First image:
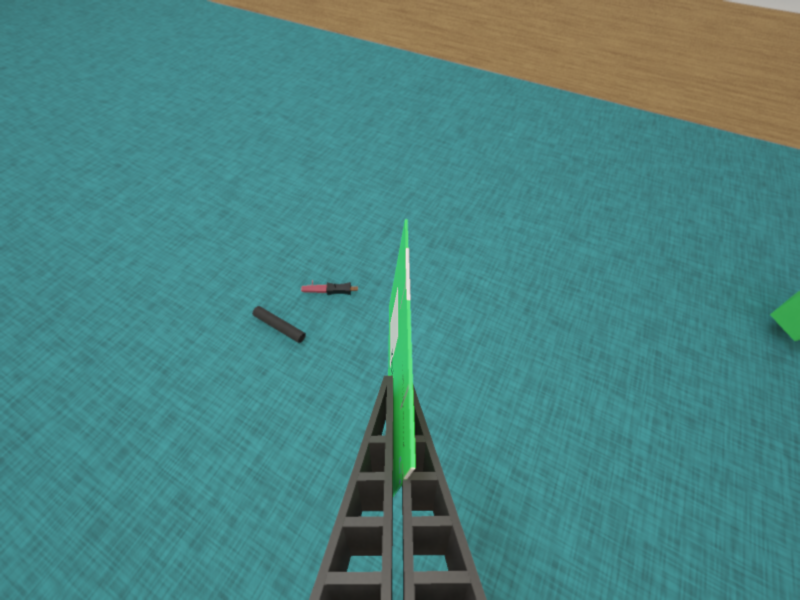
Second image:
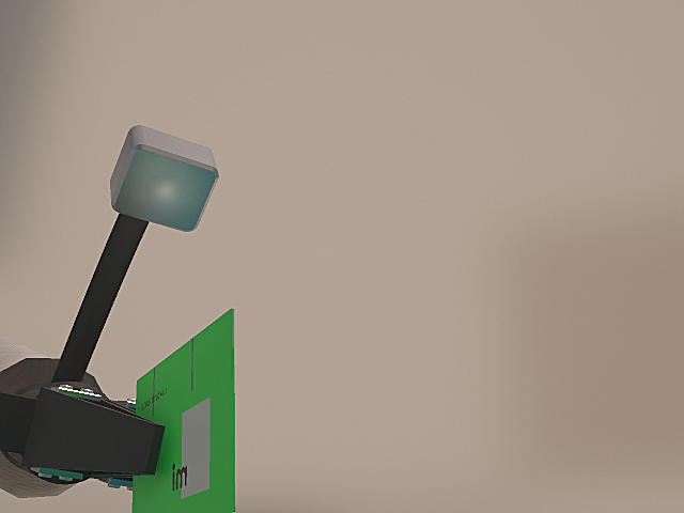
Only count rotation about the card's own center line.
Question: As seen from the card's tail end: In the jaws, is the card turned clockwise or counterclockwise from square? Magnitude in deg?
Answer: 7 deg clockwise

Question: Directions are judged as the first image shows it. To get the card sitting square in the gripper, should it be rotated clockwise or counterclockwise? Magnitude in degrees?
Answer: 7 deg counterclockwise

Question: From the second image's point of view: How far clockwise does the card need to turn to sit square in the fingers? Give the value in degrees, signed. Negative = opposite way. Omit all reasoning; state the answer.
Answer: 7

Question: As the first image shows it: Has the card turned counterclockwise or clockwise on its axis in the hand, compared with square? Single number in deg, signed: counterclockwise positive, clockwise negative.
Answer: -7
